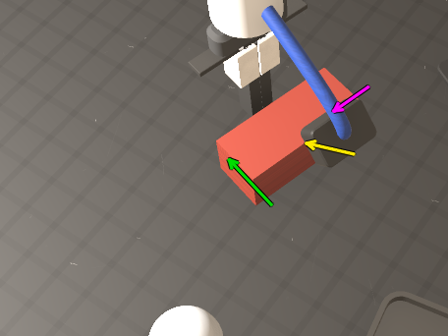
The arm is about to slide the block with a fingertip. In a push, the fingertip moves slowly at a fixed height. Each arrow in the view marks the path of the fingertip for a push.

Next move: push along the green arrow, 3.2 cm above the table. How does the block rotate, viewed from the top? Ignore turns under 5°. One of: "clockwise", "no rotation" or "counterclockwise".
clockwise
